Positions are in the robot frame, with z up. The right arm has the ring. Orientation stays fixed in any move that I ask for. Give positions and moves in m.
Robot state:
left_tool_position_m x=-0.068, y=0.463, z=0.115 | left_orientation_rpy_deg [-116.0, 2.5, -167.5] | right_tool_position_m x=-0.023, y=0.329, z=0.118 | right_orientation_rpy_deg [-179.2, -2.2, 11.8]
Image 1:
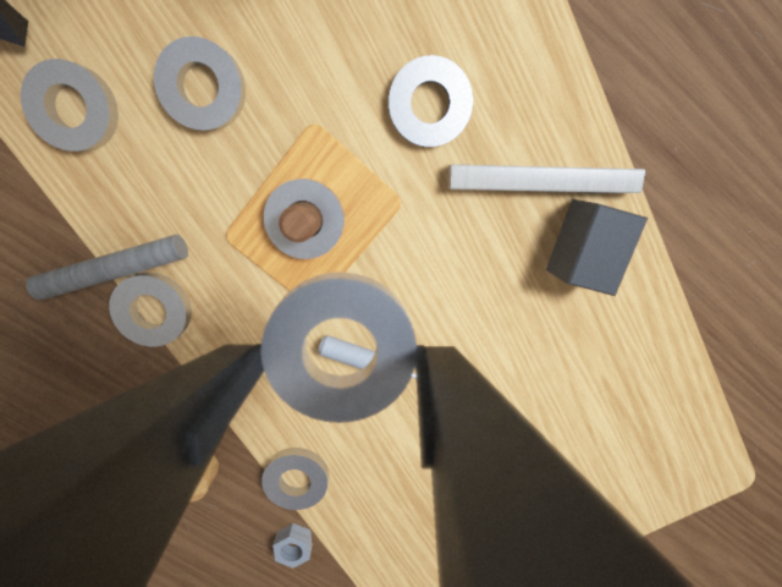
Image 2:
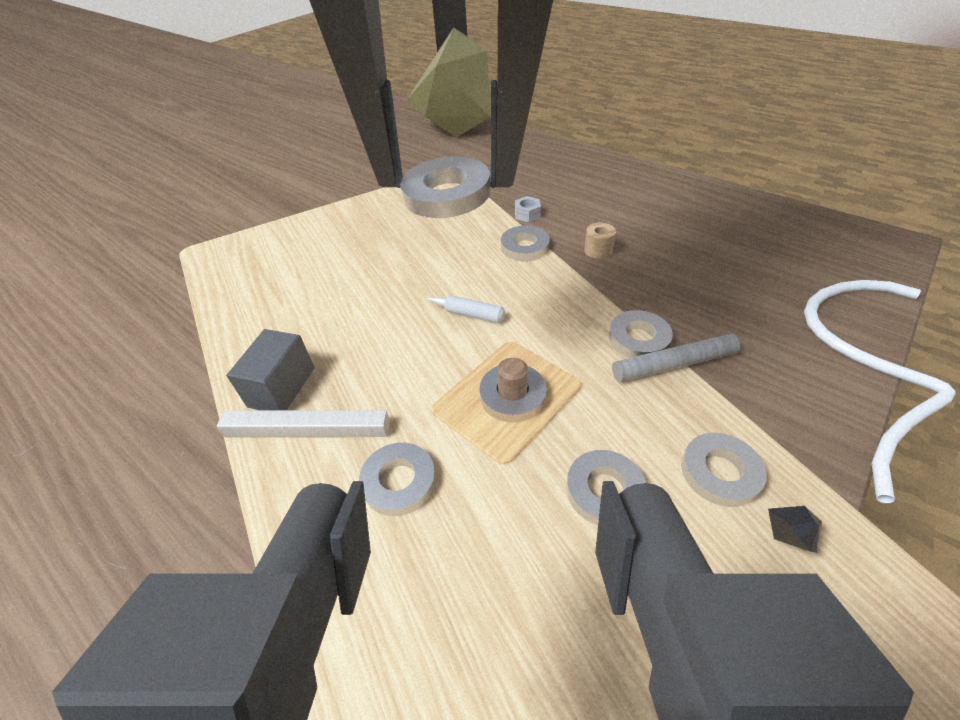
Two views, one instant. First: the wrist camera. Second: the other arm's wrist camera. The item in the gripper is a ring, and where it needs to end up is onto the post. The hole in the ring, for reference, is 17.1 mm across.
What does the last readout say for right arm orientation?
[-179.2, -2.2, 11.8]
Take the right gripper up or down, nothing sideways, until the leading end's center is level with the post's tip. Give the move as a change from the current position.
x=0.000, y=0.000, z=-0.084
